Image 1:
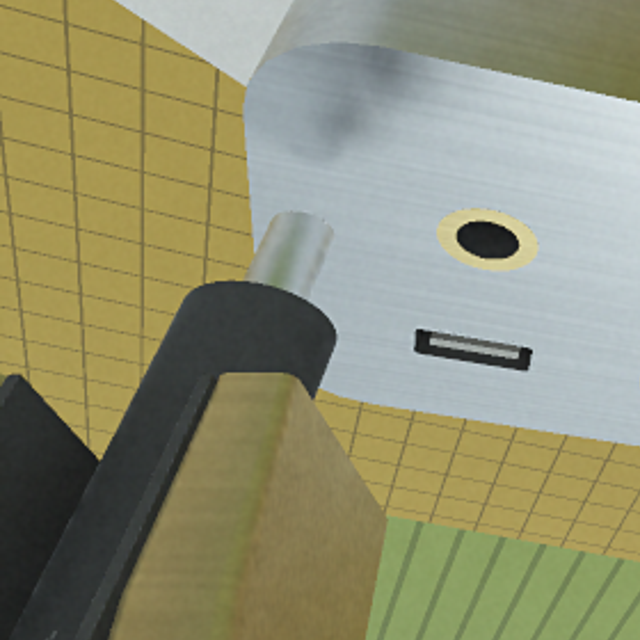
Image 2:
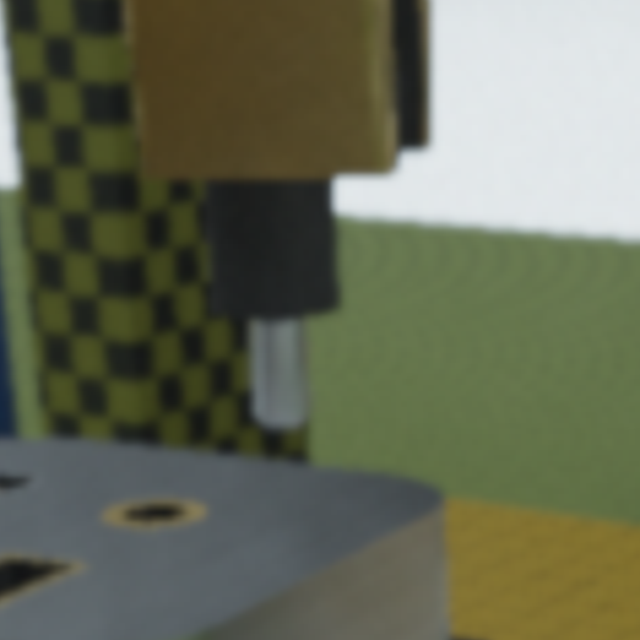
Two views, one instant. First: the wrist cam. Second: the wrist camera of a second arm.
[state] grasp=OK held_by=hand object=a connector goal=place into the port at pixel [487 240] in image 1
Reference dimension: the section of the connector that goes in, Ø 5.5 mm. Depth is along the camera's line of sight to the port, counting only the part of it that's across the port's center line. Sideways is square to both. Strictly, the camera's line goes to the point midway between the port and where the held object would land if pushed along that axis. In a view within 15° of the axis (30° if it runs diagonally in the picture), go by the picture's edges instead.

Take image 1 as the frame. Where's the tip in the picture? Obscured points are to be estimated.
x=306, y=223
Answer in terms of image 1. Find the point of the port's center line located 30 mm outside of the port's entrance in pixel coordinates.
x=398, y=526
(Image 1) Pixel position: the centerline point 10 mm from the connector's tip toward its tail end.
x=264, y=314
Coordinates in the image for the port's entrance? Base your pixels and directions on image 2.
x=154, y=513
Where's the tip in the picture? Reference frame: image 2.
x=284, y=422
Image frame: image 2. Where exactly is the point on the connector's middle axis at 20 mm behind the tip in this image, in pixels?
x=271, y=211
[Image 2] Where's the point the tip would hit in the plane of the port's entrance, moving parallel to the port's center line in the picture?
x=288, y=482
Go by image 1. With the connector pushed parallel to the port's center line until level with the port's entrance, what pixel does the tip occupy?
x=328, y=173
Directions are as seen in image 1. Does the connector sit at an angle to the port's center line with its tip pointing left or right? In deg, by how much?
0°
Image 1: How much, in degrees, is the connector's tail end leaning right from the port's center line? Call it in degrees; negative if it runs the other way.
0
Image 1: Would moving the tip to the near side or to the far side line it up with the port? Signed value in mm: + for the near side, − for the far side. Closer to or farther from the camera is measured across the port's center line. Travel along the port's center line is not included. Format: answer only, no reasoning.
-2.9
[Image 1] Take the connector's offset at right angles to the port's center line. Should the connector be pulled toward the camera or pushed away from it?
pushed
